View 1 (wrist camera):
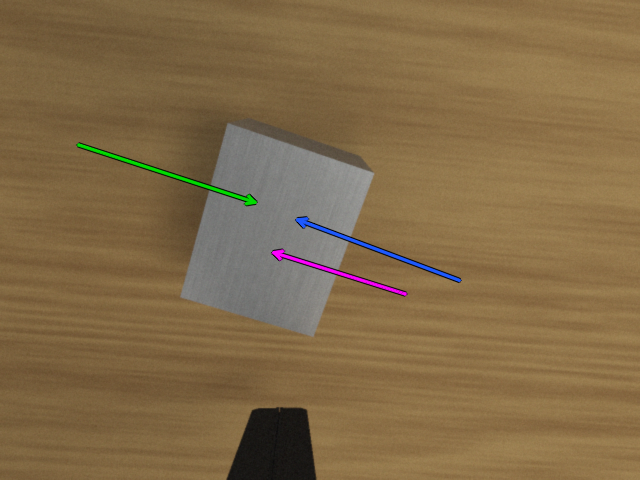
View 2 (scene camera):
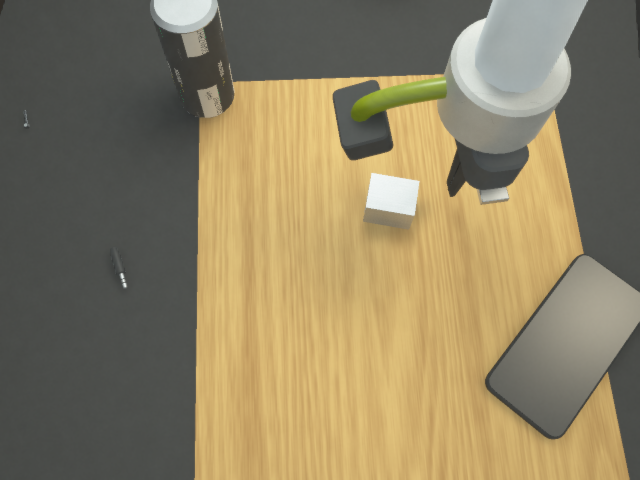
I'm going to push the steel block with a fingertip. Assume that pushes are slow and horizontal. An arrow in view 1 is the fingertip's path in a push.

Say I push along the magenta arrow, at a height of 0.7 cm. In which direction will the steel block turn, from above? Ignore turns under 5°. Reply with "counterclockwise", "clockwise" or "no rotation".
clockwise
